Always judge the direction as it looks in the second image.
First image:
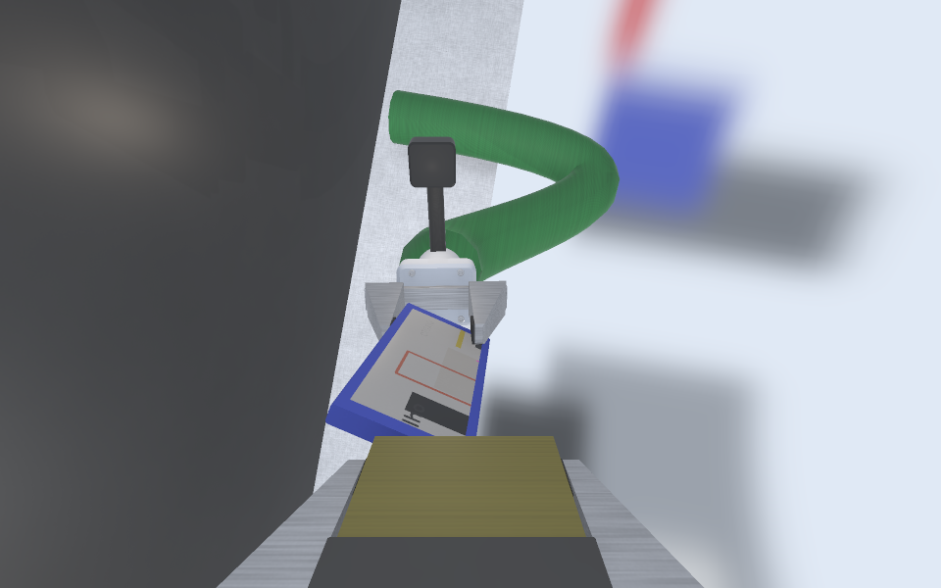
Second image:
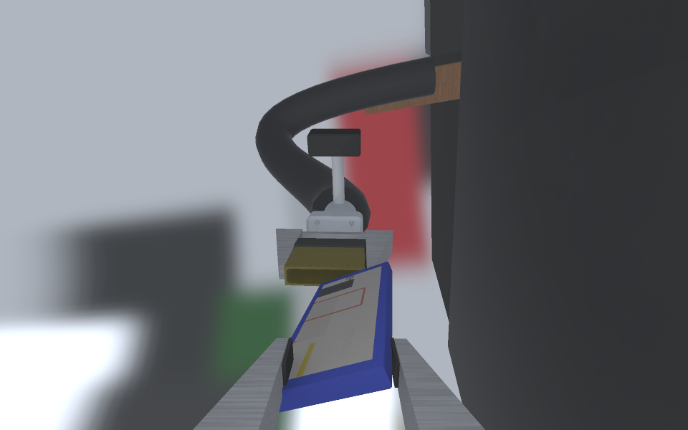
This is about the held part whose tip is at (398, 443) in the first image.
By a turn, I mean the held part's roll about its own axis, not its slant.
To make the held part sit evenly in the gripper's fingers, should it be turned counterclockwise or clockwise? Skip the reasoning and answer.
clockwise
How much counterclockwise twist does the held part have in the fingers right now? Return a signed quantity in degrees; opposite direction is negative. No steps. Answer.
23
